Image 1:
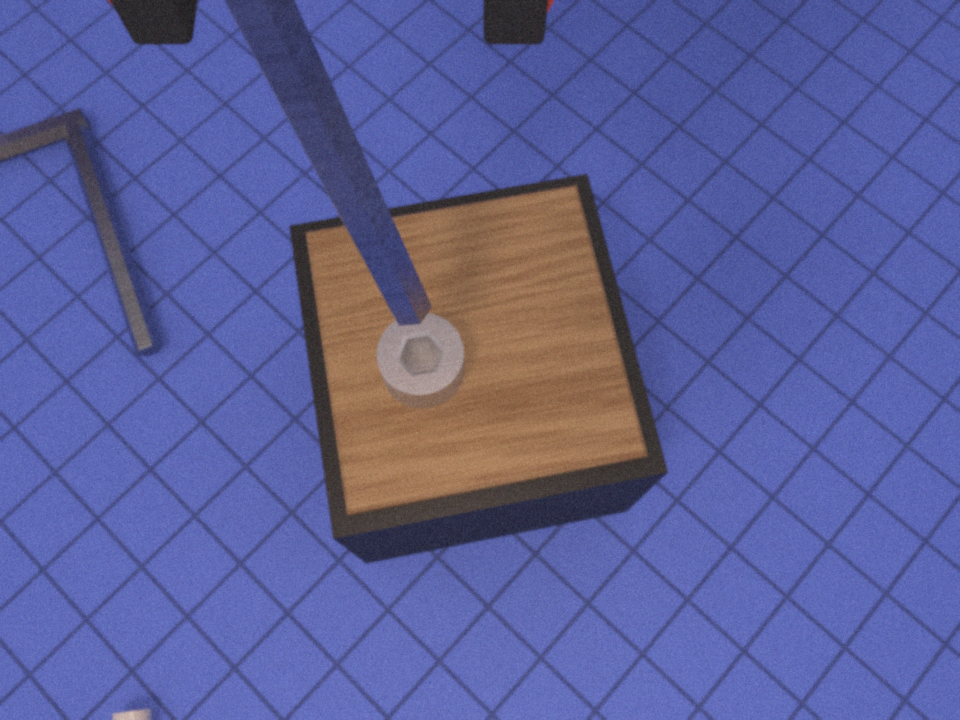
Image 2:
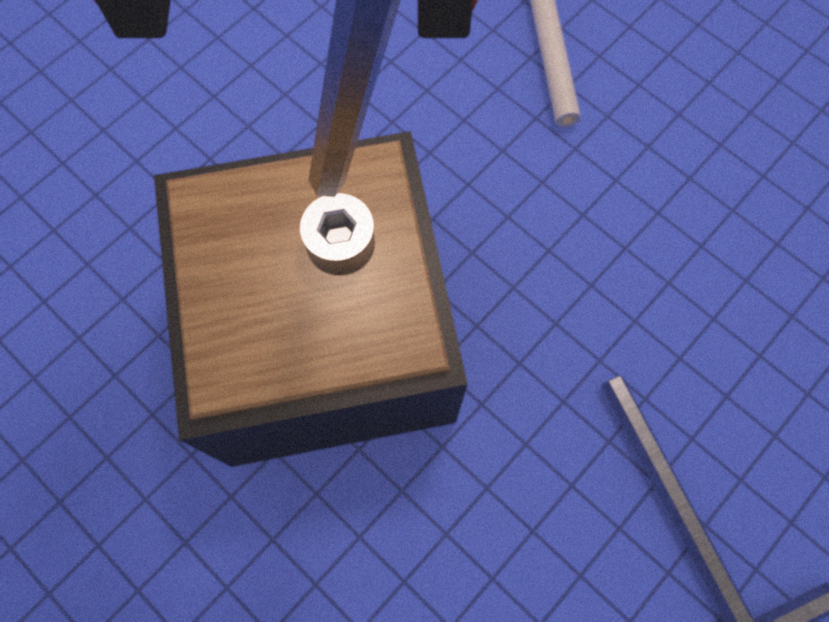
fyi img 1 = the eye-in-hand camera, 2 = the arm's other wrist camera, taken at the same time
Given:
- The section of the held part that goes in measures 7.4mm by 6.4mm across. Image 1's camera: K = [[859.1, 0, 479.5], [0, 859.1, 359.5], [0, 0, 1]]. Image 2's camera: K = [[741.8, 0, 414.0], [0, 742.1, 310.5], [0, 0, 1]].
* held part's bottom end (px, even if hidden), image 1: (411, 309)
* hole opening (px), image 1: (420, 353)
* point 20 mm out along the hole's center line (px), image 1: (412, 315)
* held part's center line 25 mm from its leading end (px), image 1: (367, 219)
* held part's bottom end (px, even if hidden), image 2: (326, 182)
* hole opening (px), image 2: (336, 226)
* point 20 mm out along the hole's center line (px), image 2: (327, 184)
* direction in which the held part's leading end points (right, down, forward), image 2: [-0.19, 0.15, 0.97]
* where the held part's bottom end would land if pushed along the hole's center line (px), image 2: (336, 227)
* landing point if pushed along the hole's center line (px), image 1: (419, 351)

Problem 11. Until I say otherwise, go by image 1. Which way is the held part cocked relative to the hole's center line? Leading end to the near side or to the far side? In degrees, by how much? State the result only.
12 degrees to the near side

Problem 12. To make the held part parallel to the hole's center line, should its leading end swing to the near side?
no

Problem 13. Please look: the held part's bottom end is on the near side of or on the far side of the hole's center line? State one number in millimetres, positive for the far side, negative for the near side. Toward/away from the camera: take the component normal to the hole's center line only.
0.3

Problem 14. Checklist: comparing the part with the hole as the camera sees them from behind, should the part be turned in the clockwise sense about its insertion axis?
No

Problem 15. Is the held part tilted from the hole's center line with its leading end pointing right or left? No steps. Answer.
right

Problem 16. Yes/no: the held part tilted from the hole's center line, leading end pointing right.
yes

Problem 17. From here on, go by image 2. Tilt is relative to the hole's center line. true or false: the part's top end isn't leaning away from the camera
true

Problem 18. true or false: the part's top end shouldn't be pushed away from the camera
false
